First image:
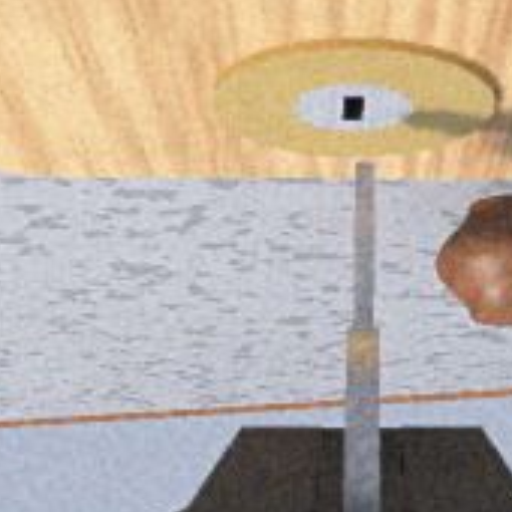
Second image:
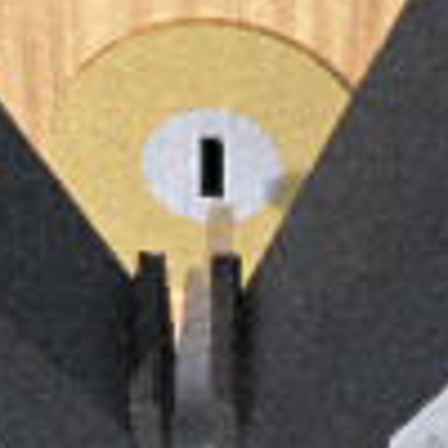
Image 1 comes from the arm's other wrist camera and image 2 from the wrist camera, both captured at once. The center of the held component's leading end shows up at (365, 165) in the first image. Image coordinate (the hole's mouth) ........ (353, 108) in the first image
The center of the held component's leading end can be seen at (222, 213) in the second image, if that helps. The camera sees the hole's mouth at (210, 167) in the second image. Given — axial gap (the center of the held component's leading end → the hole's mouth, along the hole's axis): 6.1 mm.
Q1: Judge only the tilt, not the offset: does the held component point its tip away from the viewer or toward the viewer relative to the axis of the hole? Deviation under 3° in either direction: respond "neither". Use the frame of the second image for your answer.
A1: neither
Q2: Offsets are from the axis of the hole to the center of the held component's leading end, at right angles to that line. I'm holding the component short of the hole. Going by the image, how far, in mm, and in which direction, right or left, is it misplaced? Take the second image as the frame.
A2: 1.3 mm, right
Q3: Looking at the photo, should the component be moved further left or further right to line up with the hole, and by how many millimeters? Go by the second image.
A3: Further left, 1.3 mm
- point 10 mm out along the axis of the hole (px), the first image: (353, 198)
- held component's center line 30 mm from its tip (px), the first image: (362, 460)
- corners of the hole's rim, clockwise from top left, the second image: (198, 135), (222, 136), (223, 198), (199, 197)
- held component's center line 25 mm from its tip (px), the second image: (209, 401)
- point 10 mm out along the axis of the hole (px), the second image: (206, 233)
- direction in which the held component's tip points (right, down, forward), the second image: [-0.02, -0.73, 0.68]
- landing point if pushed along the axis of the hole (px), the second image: (224, 173)
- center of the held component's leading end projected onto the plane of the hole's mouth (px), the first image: (365, 110)
